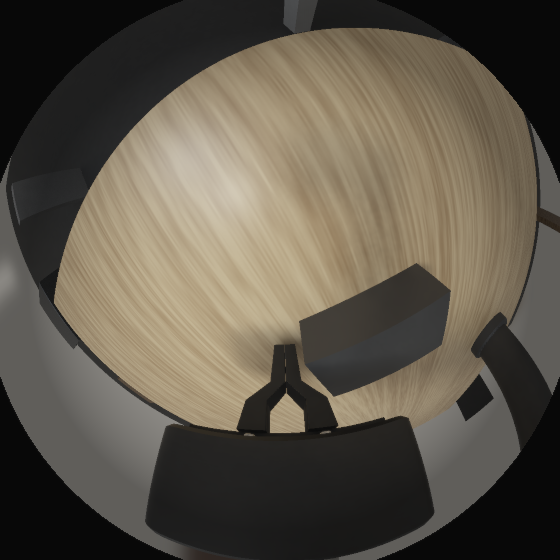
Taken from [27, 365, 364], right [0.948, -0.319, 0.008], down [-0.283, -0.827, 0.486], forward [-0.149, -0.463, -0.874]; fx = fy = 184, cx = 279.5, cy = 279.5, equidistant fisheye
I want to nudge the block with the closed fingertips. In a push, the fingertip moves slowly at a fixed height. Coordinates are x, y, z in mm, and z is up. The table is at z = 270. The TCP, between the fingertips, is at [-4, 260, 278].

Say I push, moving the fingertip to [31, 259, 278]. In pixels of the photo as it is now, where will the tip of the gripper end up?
[331, 341]

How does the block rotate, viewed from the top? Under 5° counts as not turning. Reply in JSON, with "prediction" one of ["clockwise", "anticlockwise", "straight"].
{"prediction": "straight"}
